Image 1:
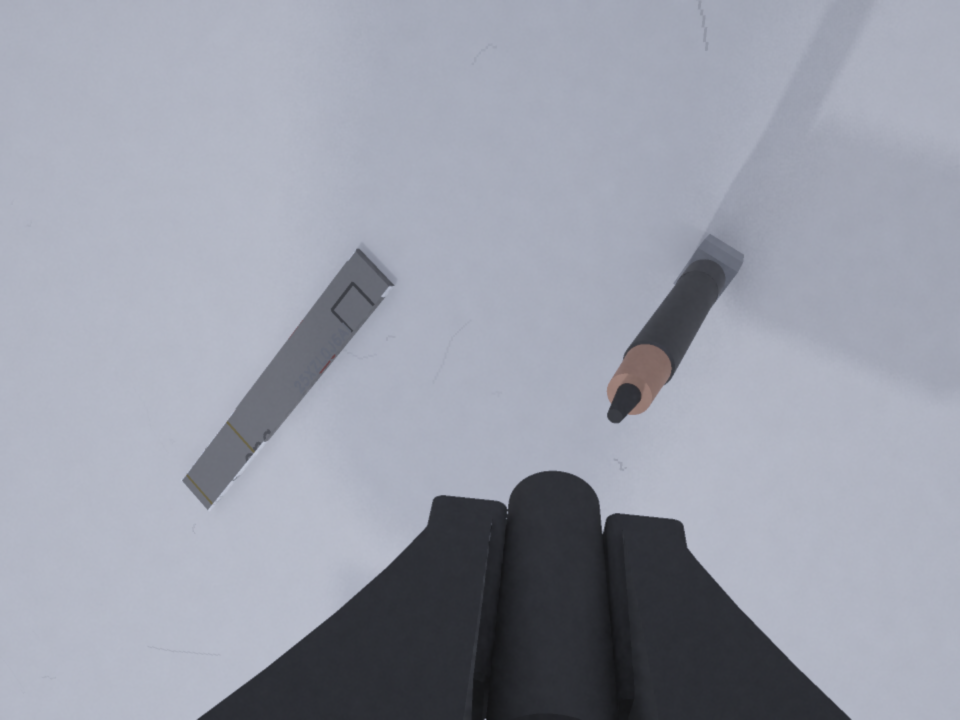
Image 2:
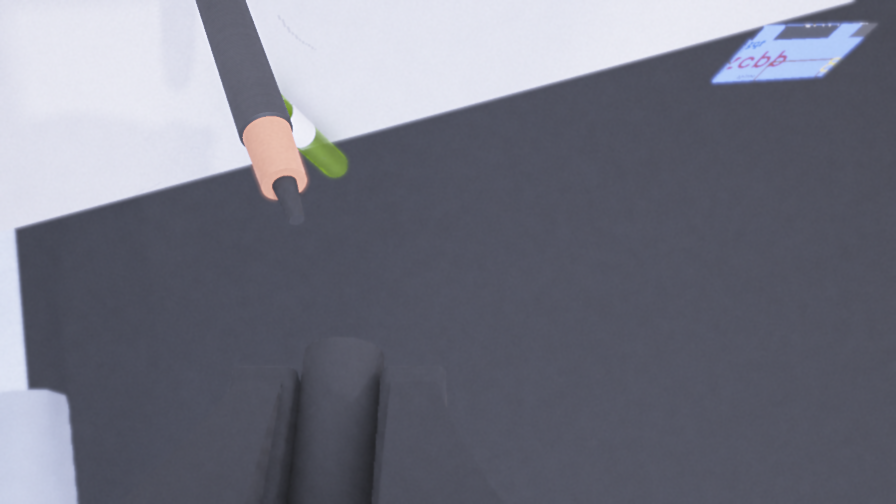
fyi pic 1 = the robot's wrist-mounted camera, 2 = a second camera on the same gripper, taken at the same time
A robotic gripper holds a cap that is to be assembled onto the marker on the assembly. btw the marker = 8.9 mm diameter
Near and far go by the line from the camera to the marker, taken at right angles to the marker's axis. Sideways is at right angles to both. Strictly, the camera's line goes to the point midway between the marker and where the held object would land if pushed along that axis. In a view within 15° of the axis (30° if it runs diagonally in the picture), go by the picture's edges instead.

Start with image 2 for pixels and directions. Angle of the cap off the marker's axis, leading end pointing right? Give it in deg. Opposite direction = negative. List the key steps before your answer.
Leading end at [344, 354]
20 mm back along its center line: [333, 487]
If it were straight, that would be at [387, 476]
The difference has a component of 54.5 px left
At about 7.48 px/mm, that's 54.5 / 7.48 = 7.3 mm
Its back end leans asin(7.3 / 20) = 21° that way, so its leading end points right
=> +21
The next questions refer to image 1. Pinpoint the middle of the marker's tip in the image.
[614, 416]
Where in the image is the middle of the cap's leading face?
[553, 506]
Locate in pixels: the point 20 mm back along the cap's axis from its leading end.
[552, 627]
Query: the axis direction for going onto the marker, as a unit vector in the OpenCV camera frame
[0.46, -0.39, 0.80]
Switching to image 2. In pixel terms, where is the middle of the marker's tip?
[296, 220]
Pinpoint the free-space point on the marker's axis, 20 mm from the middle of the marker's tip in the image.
[330, 316]
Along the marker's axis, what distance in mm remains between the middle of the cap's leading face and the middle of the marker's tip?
26.8 mm
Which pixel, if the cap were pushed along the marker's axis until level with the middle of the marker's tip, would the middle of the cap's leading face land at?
[298, 221]
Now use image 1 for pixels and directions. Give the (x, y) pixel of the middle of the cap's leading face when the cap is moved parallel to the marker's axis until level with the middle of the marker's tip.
[614, 414]
